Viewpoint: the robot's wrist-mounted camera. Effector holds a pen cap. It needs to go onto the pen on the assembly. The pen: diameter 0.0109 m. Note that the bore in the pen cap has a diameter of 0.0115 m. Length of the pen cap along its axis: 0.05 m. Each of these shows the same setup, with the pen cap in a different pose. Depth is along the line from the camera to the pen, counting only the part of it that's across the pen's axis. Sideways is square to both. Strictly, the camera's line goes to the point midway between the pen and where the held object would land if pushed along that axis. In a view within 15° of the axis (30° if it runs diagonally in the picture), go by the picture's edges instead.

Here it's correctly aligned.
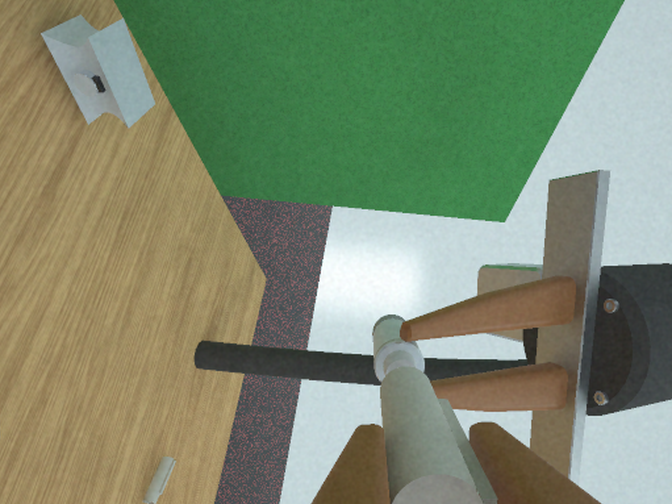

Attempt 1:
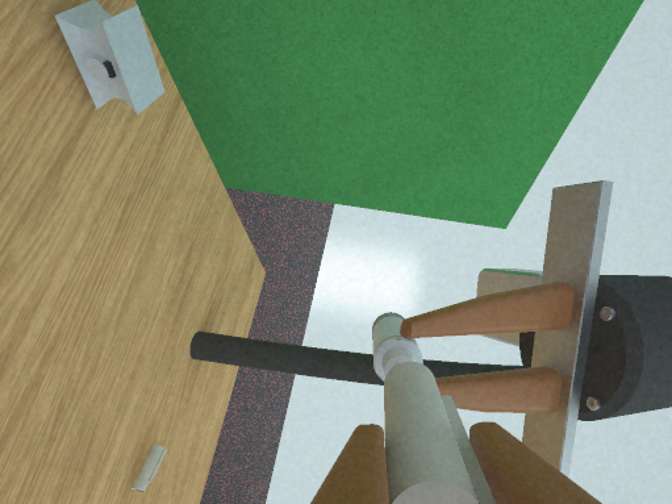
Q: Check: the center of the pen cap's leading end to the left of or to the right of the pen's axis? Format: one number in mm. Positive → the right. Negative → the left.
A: 1

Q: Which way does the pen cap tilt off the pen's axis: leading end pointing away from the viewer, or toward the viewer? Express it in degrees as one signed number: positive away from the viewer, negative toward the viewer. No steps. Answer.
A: -2

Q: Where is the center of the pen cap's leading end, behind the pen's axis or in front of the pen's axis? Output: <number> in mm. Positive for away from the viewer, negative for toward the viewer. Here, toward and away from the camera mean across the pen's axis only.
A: -1

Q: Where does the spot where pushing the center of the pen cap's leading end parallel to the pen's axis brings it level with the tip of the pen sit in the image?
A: (406, 373)

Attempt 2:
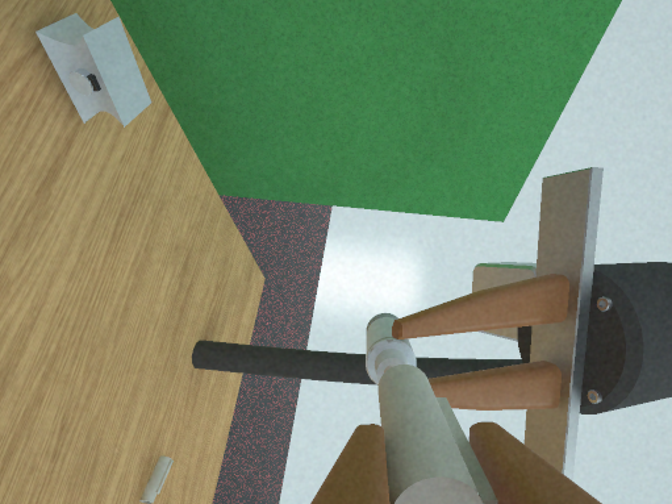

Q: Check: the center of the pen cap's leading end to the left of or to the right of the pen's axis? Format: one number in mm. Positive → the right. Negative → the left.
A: 2

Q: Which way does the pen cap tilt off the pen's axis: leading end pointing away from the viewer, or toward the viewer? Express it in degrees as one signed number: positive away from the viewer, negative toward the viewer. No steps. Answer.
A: -1

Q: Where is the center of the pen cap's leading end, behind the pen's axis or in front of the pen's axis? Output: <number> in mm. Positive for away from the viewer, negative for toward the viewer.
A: 1

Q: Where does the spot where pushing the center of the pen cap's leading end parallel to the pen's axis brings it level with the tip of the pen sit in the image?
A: (401, 380)

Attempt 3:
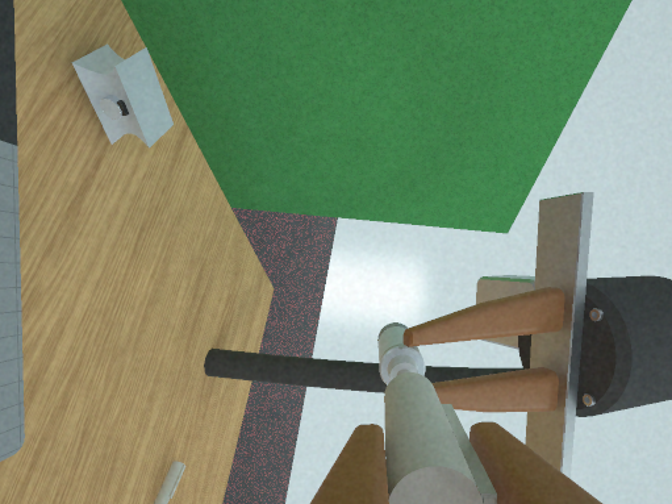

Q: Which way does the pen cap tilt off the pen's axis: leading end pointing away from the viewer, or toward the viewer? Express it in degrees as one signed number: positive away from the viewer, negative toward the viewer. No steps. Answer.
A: 2

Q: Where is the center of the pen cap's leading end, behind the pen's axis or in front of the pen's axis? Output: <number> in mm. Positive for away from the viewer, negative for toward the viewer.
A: -2

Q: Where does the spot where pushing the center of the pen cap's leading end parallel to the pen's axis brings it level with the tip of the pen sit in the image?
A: (404, 374)

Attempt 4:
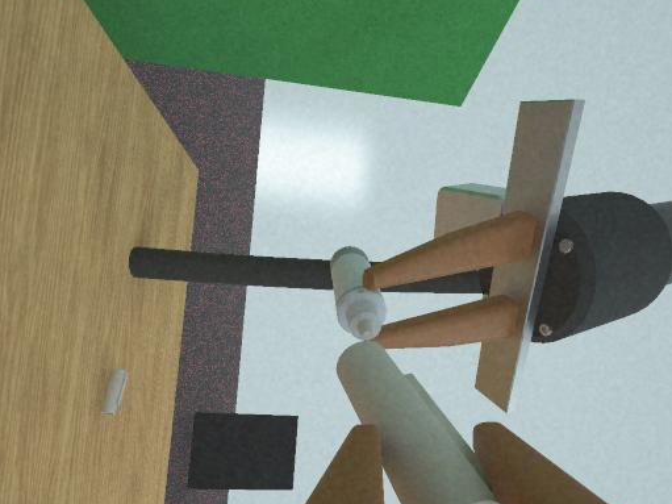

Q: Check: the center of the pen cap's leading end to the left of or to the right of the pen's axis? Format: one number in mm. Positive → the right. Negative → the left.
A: -3

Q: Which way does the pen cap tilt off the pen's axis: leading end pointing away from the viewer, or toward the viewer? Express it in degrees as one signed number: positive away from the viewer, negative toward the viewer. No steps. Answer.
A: -3

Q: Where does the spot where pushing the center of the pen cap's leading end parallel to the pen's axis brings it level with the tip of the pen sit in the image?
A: (356, 337)

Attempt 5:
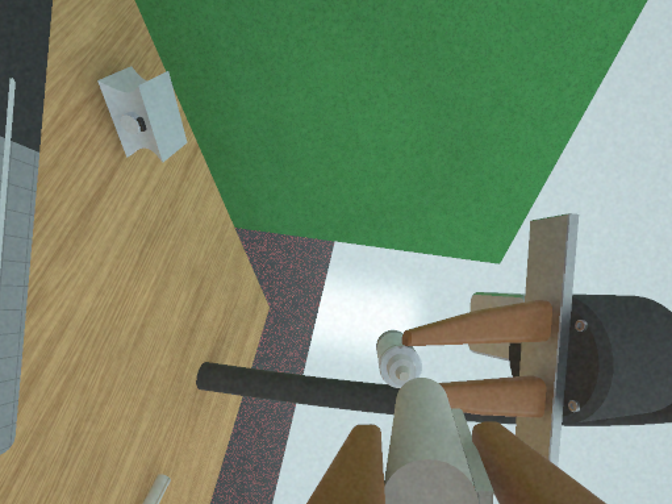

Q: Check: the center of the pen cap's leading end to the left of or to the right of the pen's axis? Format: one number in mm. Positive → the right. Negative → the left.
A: 2

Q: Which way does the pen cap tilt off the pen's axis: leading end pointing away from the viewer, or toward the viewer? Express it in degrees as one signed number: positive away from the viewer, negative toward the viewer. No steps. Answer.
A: 3

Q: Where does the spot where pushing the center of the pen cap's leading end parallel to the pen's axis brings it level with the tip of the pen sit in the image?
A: (410, 376)

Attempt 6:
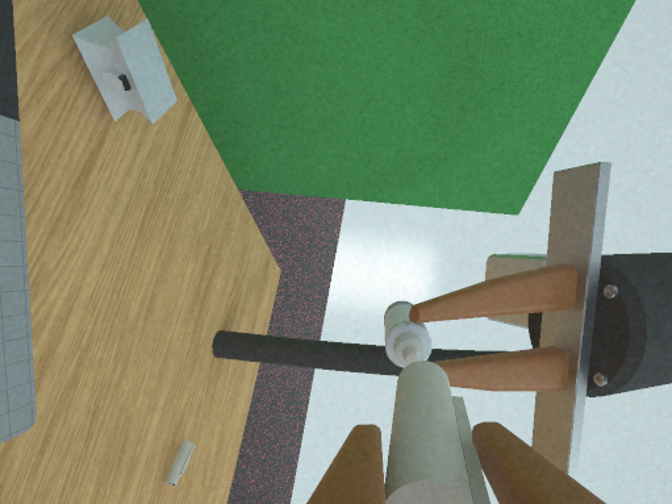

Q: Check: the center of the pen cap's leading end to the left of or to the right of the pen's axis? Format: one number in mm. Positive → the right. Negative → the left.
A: 1

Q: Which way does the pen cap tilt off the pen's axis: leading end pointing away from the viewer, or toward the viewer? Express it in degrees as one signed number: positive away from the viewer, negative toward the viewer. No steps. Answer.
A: -1

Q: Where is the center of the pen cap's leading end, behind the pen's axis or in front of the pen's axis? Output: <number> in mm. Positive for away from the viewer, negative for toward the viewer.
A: 2

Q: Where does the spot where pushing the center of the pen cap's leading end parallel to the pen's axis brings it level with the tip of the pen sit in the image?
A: (417, 363)

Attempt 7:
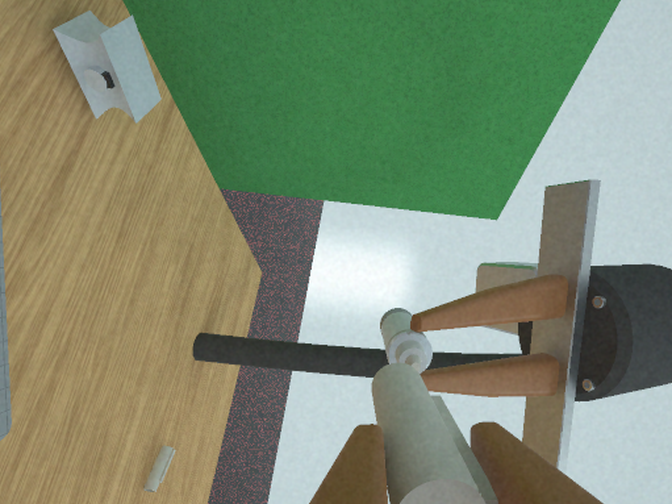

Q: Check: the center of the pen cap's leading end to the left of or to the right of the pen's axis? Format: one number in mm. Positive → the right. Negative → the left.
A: -7

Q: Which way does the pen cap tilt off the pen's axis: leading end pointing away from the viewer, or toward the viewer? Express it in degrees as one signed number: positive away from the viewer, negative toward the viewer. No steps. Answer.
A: -2

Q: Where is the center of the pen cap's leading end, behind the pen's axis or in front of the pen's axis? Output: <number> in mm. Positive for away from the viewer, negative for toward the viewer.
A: -4

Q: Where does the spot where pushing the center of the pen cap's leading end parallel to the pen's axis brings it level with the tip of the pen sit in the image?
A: (391, 362)
